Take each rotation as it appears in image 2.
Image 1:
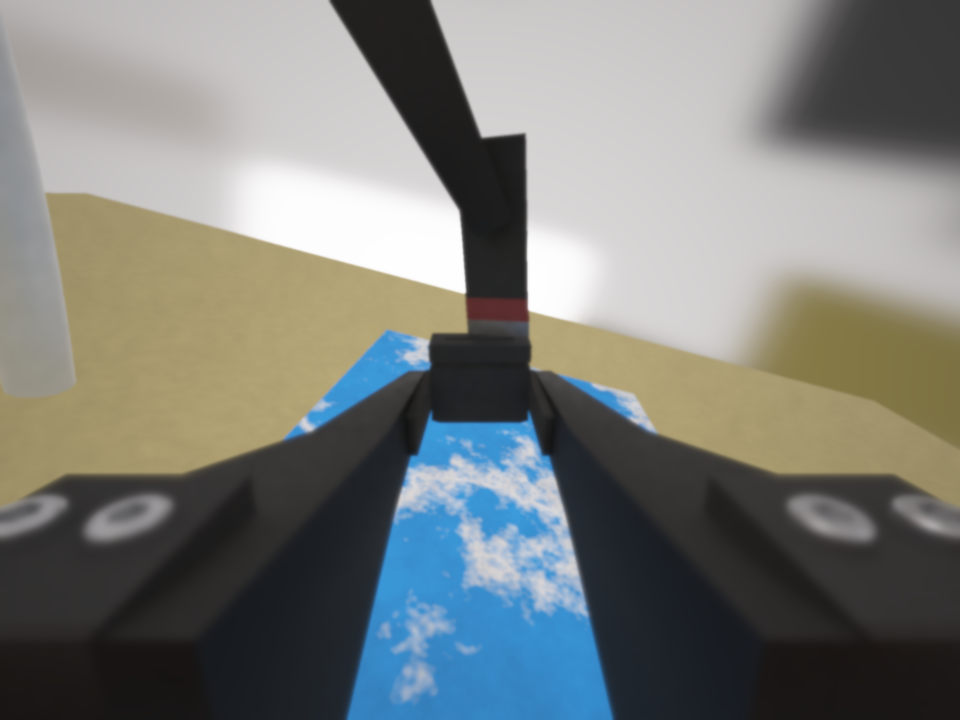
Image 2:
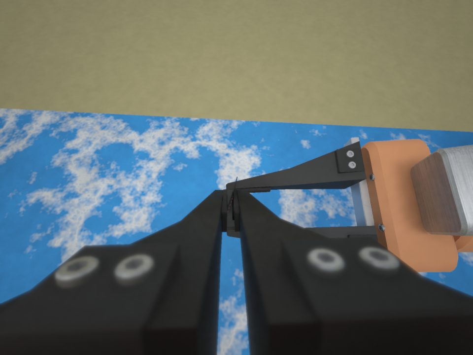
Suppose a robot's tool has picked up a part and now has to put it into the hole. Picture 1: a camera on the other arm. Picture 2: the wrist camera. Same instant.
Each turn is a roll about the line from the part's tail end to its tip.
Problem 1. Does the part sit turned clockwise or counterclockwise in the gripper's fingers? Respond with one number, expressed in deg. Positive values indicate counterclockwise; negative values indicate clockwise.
-19
